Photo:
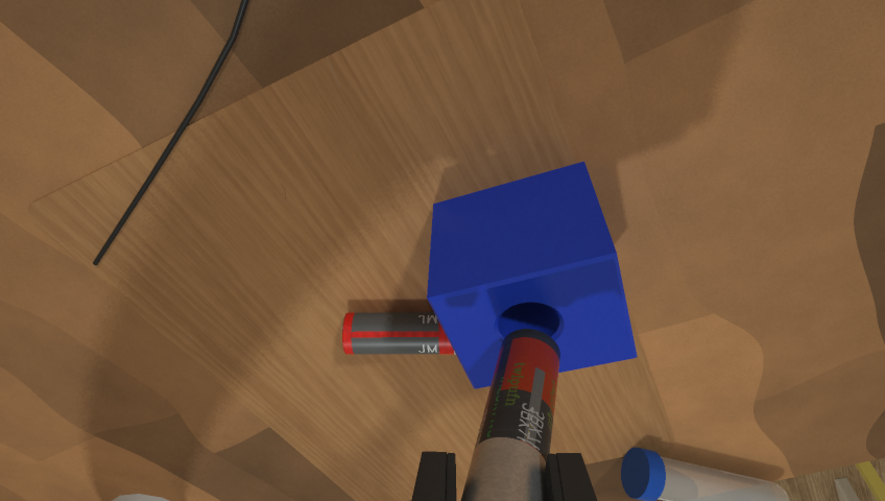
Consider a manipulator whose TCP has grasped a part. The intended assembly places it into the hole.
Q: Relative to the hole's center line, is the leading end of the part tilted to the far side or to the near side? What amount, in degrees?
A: Far side, 11 degrees
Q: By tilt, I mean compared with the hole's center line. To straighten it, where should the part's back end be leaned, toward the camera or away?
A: It should be leaned away from the camera.
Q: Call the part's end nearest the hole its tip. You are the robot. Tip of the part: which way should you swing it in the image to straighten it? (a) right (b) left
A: b
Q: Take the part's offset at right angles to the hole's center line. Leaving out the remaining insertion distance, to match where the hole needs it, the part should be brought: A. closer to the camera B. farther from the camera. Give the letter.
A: A
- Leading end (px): [530, 351]
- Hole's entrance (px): [528, 327]
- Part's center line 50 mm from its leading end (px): [504, 490]
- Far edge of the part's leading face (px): [532, 374]
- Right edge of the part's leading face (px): [560, 352]
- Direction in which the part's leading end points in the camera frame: [0.26, -0.49, 0.84]
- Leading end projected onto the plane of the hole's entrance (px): [527, 333]
